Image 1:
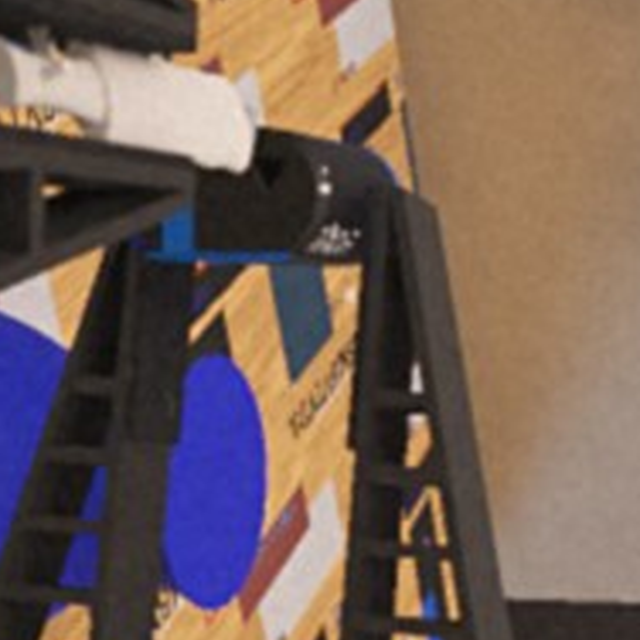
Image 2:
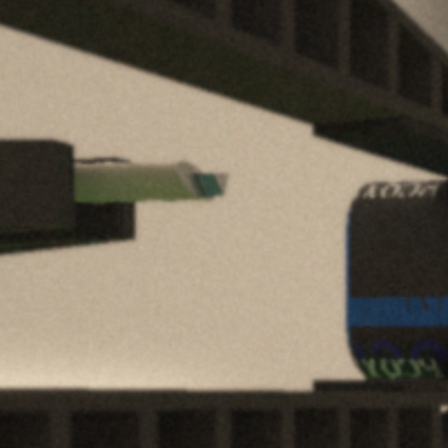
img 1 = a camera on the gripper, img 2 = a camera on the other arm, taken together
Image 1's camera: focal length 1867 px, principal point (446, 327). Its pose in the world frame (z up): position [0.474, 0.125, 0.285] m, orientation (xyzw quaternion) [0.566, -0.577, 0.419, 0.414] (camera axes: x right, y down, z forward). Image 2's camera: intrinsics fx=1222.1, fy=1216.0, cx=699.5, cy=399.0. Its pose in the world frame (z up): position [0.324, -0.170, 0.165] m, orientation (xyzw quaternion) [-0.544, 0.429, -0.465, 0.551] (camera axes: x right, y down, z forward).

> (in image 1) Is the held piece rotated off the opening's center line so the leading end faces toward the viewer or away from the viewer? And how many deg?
away, 1°
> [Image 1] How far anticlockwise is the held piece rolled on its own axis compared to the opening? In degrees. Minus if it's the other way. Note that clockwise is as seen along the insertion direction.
+19
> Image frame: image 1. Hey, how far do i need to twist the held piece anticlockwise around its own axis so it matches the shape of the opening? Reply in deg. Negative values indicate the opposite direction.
-19
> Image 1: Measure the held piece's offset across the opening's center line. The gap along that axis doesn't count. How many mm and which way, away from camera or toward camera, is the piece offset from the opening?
9.5 mm toward the camera.
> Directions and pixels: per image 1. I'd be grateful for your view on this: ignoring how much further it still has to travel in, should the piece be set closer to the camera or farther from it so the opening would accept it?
farther
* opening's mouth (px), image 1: (267, 169)
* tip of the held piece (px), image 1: (245, 127)
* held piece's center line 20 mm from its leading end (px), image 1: (159, 108)
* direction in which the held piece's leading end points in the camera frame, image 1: [0.31, -0.01, 0.95]
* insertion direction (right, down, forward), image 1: [0.33, -0.01, 0.94]
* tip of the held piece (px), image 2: (222, 180)
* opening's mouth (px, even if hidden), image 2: (378, 238)
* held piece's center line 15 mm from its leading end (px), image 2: (137, 182)
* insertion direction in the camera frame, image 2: [0.98, 0.00, -0.20]
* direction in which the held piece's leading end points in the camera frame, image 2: [0.98, 0.02, -0.20]
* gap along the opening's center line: 27.6 mm
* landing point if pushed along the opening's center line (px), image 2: (386, 174)
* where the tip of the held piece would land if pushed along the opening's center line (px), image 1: (344, 148)
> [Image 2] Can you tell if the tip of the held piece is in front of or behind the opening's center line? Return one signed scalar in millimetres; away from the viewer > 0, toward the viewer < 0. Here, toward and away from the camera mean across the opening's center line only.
+4.2
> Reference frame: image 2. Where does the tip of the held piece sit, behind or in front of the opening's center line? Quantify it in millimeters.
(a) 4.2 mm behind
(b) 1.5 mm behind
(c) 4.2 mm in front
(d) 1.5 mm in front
a
